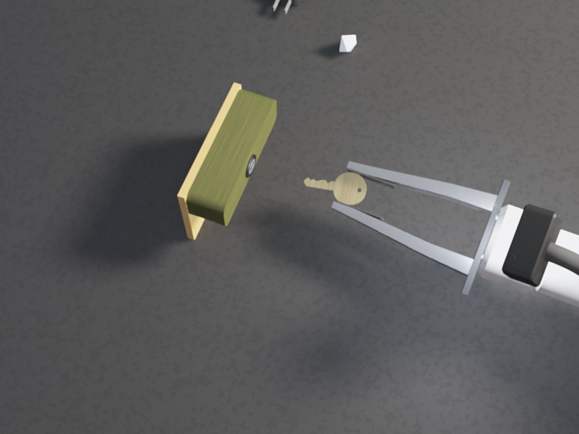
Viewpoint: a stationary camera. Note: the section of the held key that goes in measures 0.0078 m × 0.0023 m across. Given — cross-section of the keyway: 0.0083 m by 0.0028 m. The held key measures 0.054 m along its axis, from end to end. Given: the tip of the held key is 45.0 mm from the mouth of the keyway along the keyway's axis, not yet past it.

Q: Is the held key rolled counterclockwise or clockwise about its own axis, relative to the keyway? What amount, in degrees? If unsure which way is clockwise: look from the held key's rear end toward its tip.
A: Unclear from this view: somewhere between 11 degrees clockwise and 41 degrees counterclockwise. A closer look or another angle would help.
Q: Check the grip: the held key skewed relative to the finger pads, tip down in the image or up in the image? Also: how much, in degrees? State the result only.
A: 10 degrees down
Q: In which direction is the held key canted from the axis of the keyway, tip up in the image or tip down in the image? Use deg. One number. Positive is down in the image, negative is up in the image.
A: 9
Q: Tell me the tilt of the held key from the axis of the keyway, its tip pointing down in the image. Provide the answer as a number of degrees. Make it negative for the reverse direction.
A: 9
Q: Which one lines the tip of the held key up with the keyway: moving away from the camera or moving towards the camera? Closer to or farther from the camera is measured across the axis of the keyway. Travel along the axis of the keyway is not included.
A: towards
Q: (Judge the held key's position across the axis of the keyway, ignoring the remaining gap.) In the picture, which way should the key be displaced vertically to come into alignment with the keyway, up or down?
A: Down
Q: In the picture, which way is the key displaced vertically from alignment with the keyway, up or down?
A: Up
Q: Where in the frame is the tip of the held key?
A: [304, 181]
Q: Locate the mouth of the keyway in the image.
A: [251, 166]
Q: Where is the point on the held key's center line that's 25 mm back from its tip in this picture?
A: [332, 185]
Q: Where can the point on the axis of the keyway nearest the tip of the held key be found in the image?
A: [301, 182]
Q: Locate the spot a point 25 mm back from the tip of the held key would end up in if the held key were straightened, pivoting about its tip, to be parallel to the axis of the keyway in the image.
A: [331, 190]
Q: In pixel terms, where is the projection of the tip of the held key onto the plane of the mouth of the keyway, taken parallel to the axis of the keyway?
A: [256, 165]
